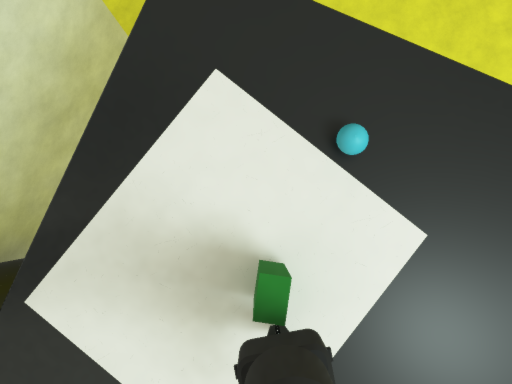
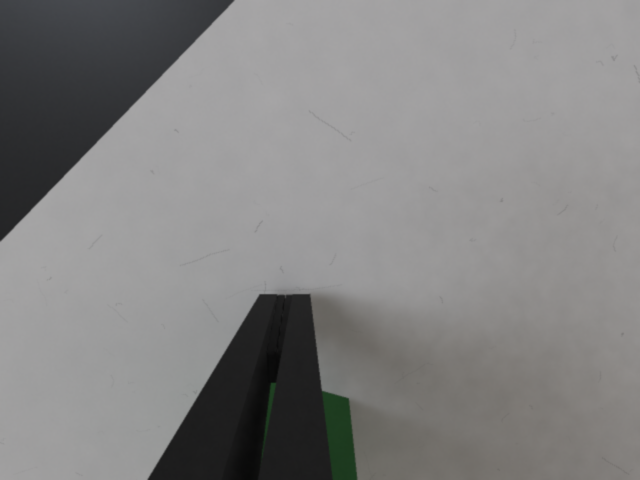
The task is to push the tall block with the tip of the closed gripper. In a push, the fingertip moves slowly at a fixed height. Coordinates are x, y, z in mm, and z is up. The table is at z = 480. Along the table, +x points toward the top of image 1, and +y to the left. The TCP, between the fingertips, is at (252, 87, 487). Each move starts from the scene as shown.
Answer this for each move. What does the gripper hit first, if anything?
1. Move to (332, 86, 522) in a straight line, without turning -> The tall block
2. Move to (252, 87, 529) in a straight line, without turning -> Nothing
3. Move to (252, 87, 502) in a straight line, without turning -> Nothing
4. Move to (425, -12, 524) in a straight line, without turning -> The tall block
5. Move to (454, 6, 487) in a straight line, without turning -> The tall block
